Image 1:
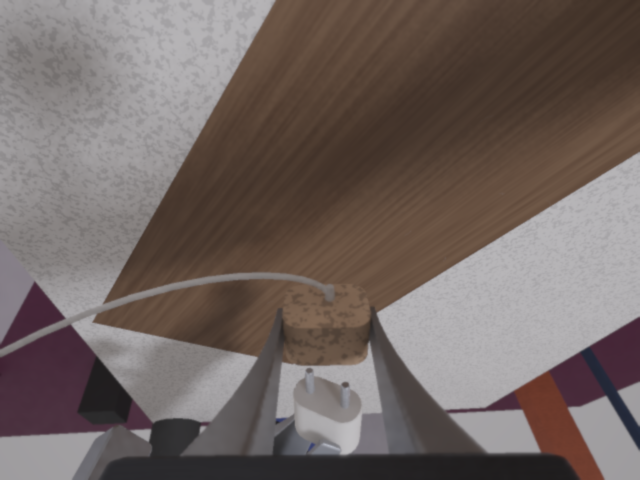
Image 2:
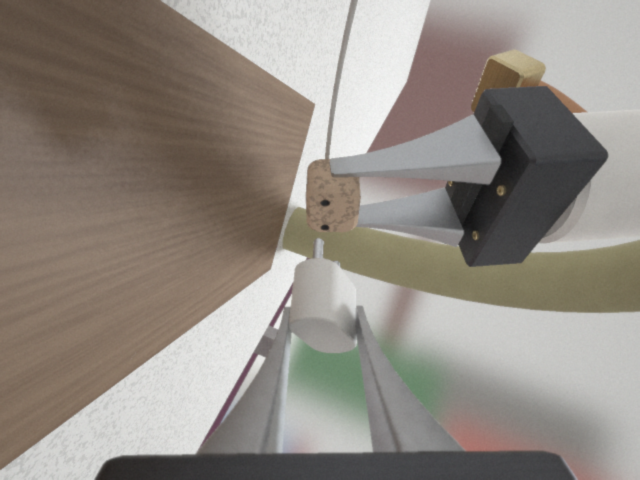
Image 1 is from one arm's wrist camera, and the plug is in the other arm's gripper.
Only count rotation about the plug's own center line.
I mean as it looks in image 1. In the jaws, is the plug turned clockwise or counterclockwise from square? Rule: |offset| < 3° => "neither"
clockwise
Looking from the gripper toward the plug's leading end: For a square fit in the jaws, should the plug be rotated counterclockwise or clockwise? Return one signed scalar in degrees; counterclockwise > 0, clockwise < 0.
-25.7
